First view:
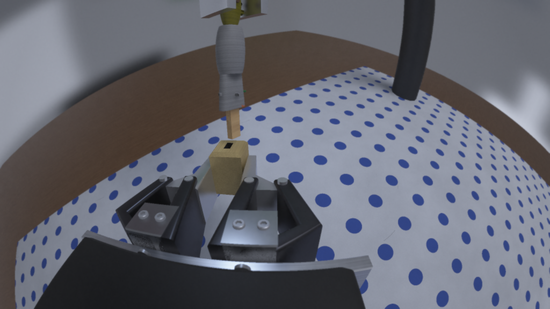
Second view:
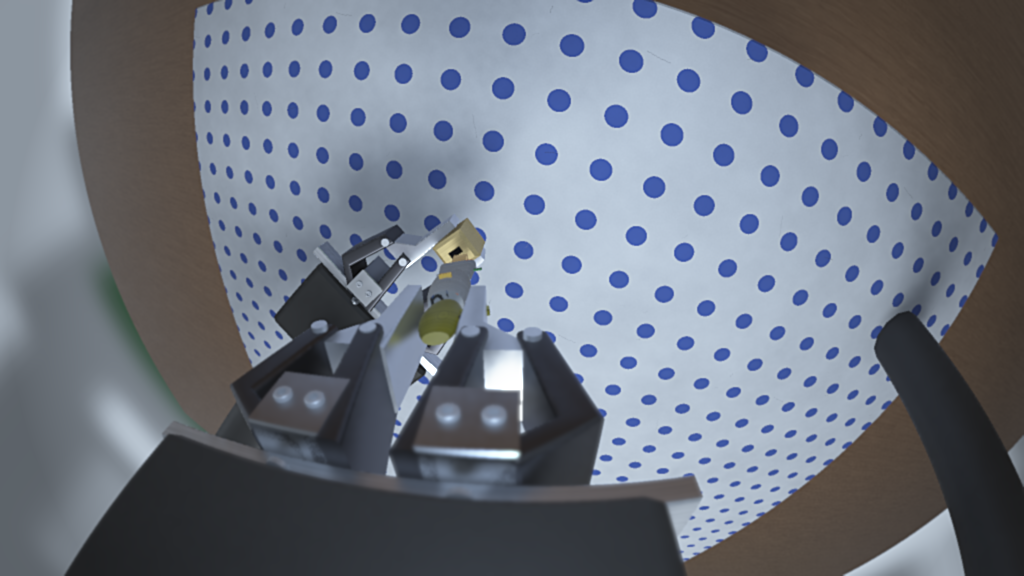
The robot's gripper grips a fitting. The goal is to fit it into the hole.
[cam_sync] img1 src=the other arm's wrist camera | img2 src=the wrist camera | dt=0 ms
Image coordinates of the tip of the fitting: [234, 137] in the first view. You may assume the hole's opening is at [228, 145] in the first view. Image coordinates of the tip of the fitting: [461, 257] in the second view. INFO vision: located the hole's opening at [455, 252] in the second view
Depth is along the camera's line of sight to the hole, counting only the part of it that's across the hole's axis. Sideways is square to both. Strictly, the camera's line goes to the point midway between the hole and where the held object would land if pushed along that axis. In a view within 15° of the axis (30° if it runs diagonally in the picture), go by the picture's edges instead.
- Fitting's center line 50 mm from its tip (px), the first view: [230, 47]
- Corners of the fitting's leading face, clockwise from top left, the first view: [227, 138], [236, 135], [240, 135], [232, 139]
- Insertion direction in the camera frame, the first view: [0.01, 0.88, 0.48]
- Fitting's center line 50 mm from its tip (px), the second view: [449, 293]
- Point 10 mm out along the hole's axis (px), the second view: [452, 258]
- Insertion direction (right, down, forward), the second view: [0.04, -0.40, 0.91]
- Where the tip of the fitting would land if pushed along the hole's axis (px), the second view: [462, 254]
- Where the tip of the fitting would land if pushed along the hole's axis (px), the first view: [235, 143]
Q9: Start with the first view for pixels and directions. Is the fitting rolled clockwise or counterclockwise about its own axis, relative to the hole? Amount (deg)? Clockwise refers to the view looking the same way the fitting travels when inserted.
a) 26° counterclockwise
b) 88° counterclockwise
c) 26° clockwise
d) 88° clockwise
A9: c
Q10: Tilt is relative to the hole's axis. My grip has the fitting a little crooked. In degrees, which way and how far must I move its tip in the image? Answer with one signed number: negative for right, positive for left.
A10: -2°
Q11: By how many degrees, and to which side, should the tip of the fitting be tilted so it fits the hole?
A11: 2° to the right
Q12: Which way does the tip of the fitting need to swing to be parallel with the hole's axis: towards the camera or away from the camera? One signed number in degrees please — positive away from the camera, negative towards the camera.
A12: 5
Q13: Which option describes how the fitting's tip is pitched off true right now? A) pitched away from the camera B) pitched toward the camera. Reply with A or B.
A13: B
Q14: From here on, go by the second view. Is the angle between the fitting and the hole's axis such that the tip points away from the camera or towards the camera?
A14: Away
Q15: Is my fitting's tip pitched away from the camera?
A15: Yes.
